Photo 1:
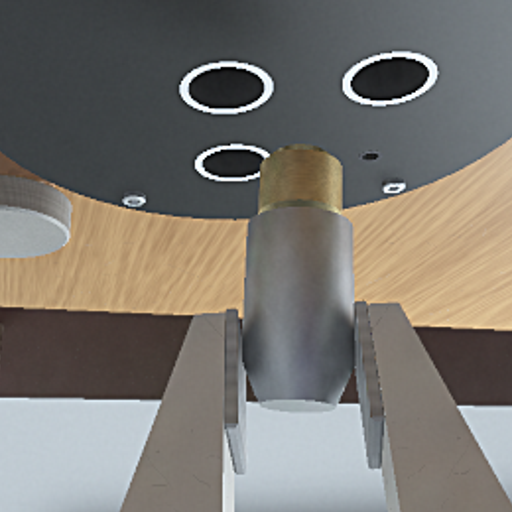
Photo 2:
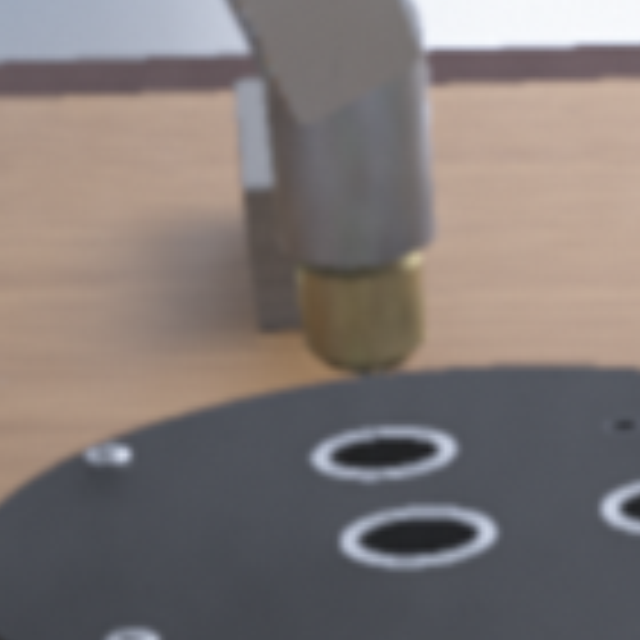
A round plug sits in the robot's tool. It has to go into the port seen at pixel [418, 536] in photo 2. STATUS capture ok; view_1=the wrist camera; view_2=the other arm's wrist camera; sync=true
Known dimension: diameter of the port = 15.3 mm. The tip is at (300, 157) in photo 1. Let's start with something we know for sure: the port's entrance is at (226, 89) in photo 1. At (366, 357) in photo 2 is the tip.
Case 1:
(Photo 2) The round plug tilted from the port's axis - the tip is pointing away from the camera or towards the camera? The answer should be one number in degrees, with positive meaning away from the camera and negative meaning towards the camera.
5

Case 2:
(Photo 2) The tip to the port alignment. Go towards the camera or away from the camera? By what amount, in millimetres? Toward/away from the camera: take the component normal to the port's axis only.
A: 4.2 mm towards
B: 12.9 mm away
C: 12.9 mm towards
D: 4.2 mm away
C

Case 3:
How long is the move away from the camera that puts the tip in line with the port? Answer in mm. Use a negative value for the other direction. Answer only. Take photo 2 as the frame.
-12.9
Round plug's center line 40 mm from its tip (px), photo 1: (297, 378)
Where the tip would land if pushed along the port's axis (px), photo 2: (380, 503)
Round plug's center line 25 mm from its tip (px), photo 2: (349, 139)
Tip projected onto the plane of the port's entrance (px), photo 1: (294, 76)

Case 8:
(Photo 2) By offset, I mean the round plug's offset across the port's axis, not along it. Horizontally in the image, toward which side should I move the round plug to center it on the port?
The right.

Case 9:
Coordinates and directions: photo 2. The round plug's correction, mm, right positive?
4.3 mm
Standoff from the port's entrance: 17.7 mm
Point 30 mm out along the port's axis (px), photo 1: (231, 228)
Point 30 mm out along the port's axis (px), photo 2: (396, 277)
